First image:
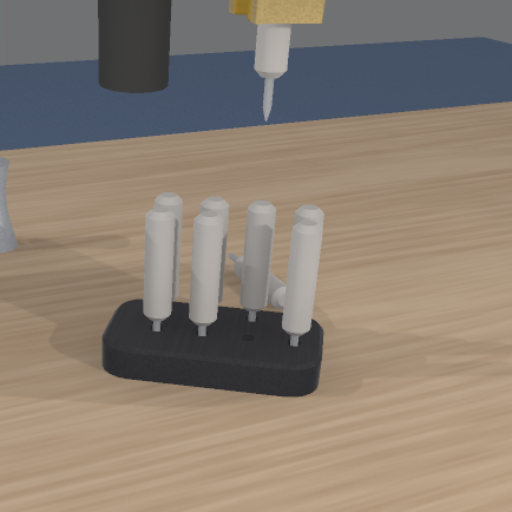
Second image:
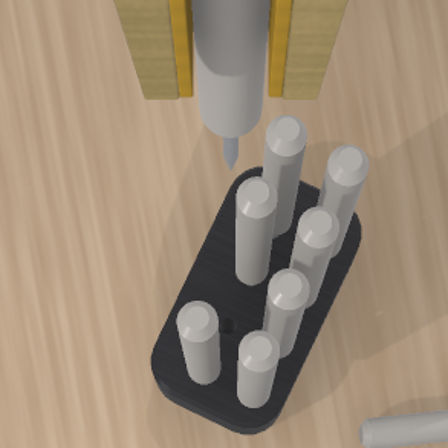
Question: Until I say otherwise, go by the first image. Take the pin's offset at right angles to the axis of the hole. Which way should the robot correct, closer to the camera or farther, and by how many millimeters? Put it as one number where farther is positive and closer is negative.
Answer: -0.7 mm

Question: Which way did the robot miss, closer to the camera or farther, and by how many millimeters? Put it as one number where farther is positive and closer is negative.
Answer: +0.7 mm

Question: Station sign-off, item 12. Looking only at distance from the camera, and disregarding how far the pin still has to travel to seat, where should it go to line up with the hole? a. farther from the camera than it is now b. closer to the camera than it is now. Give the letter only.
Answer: b
